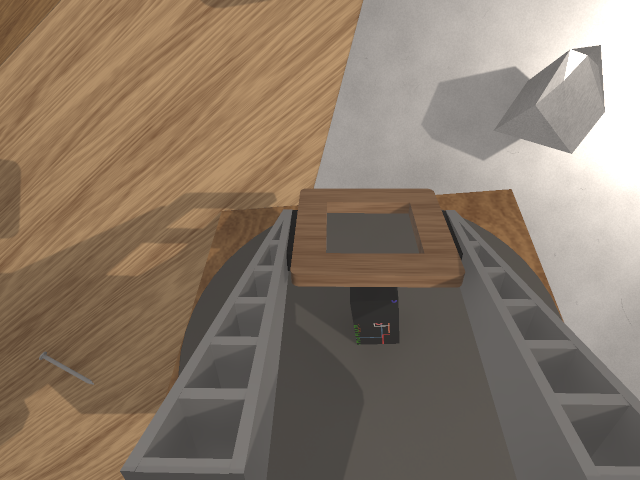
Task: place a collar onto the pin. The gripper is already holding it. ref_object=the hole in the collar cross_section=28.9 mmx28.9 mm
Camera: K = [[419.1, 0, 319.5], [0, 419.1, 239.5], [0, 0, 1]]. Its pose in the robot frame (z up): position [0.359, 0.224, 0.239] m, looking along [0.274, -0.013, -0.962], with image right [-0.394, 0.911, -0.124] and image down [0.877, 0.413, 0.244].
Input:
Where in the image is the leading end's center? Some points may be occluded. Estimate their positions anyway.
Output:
[370, 237]
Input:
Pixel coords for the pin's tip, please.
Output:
[373, 281]
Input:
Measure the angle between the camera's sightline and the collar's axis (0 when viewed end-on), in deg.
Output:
54°
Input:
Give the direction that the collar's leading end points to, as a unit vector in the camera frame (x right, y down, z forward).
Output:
[0.01, 0.81, 0.59]
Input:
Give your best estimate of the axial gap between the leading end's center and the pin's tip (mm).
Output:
27 mm
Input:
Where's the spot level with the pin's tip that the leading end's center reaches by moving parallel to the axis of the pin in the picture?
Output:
[374, 285]
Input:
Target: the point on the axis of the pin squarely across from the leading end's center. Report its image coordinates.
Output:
[368, 232]
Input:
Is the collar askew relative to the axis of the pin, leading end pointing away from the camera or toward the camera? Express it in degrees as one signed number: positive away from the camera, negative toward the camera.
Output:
-11
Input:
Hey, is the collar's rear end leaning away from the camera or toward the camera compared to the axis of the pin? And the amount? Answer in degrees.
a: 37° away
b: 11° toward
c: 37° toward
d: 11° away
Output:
d
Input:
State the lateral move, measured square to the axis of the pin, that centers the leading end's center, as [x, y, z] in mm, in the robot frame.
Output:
[-0.7, -1.1, -1.7]
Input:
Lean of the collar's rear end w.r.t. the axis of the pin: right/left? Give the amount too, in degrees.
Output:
Right, 8°
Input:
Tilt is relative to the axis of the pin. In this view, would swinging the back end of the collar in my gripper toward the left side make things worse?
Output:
No
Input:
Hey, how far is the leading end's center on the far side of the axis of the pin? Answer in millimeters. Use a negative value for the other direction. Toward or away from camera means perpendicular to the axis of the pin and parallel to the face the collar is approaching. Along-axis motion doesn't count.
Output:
-2
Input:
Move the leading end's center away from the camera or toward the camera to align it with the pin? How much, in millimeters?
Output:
Away, 2 mm
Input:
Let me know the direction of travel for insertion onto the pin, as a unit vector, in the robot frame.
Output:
[0.73, 0.40, -0.55]
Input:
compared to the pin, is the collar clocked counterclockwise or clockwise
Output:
counterclockwise
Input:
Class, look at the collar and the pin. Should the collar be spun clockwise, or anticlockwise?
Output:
clockwise
